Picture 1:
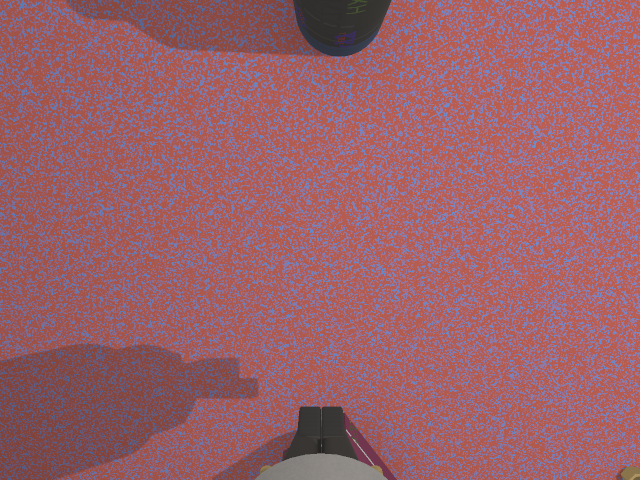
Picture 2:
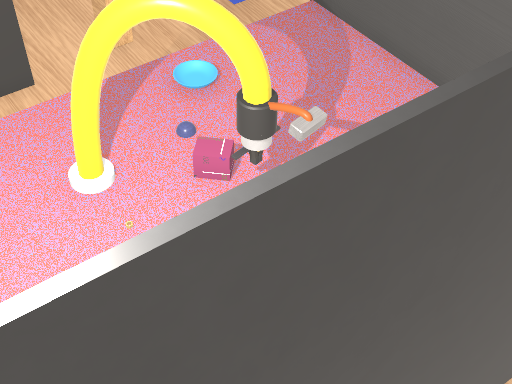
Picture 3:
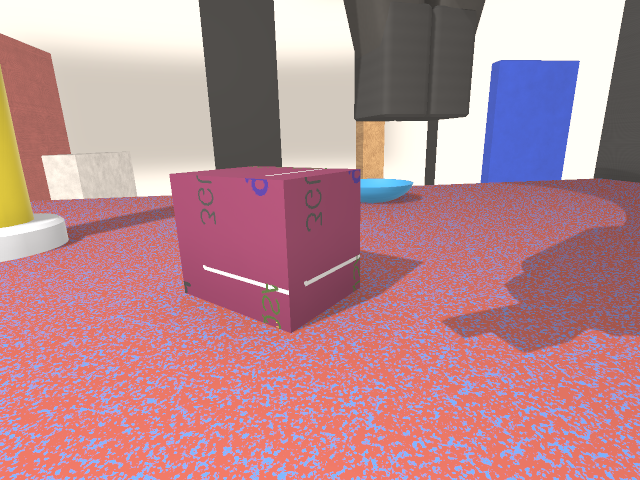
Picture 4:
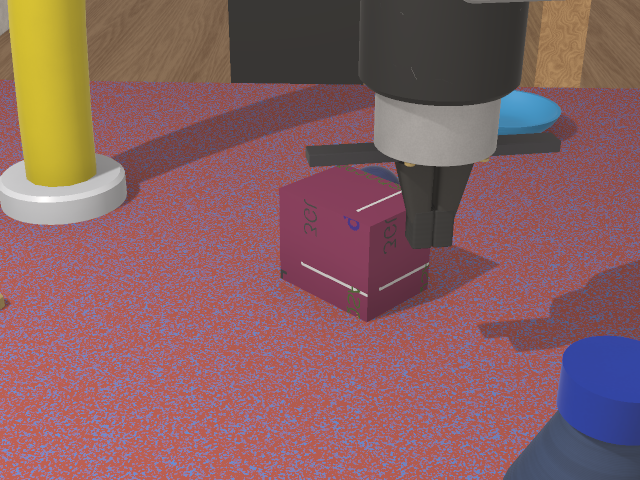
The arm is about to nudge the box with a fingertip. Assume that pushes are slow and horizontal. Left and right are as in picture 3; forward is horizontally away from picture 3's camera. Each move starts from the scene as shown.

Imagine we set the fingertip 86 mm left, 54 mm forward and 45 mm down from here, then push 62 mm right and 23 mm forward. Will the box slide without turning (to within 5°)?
No

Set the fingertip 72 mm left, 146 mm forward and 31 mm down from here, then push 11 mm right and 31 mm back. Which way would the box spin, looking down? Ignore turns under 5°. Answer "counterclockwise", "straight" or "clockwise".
straight
